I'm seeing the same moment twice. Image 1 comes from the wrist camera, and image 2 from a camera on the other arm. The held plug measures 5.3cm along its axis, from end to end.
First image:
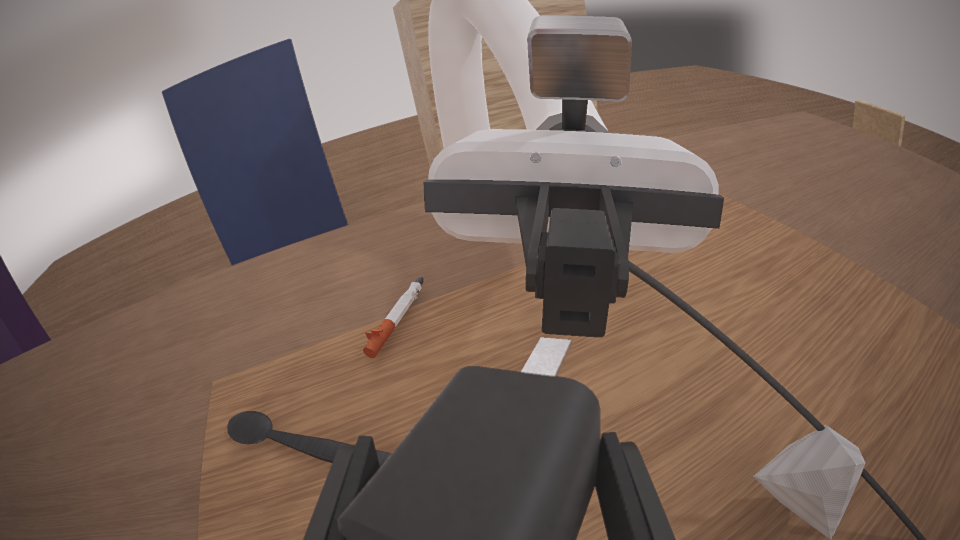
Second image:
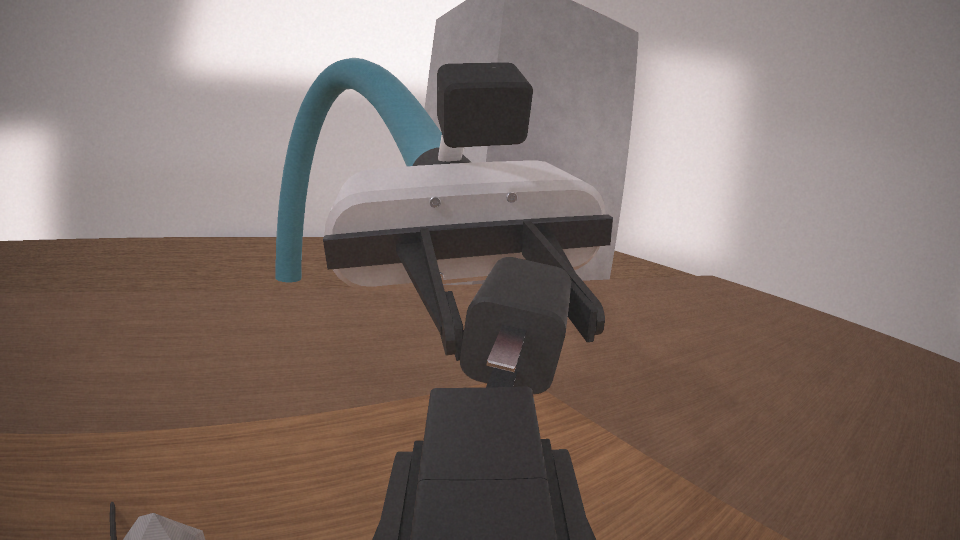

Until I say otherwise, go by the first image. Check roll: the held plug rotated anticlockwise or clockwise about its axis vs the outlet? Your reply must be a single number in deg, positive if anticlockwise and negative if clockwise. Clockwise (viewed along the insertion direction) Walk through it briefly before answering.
Across its leading end, its midline runs from (544, 364) to (573, 367)
Matched to the outlet, that would run from (544, 362) to (573, 369)
So it's rolled about 9° anticlockwise
Final answer: 9
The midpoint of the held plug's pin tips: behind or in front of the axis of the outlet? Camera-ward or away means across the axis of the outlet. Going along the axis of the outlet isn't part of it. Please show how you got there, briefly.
The first image: leading end at (559, 365), outlet at (577, 294)
The second image: leading end at (495, 389), outlet at (482, 441)
Let g be the gap along the axis, d the offset away from the first image's camera, and s the offset to the right in the first image
s ≈ -3.6 mm
In the first image it looks 14.9 mm out along the axis: 0.46 g + 0.89 d + 0.03 s = 14.9
In the second image it looks 11.6 mm out along the axis: 0.71 g - 0.7 d + 0.04 s = 11.6
Solving: g = 22.0 mm, d = 5.5 mm
Final answer: behind
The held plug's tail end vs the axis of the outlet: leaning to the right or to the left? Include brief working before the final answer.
Leading end at (559, 365)
30 mm back along its center line: (503, 476)
If it were straight, that would be at (549, 481)
The difference has a component of 46.7 px to the left
At about 6.41 px/mm, that's 46.7 / 6.41 = 7.3 mm
Its tail end leans asin(7.3 / 30) = 14° that way, so its leading end points to the right
Final answer: left
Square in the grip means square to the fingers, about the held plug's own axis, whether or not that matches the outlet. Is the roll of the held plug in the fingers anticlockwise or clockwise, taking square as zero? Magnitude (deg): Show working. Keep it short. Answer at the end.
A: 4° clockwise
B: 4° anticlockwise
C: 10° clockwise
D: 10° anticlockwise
Across its leading end, its midline runs from (544, 364) to (573, 367)
Square in the fingers, that would run from (544, 362) to (573, 369)
So it's rolled about 10° anticlockwise
Final answer: D
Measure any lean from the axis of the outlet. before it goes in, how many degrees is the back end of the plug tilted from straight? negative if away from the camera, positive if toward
-2°
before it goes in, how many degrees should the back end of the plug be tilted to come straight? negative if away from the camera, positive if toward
+2°
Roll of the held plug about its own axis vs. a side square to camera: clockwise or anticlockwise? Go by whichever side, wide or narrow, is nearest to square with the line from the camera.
anticlockwise
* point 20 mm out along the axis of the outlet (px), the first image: (577, 339)
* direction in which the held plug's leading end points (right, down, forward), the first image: [0.42, -0.42, 0.80]
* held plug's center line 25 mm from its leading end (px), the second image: (514, 337)
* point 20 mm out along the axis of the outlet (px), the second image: (481, 374)
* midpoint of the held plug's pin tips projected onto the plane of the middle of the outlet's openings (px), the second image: (500, 461)
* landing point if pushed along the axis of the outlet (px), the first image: (562, 313)
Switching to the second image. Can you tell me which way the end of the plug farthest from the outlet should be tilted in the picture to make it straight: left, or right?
Left
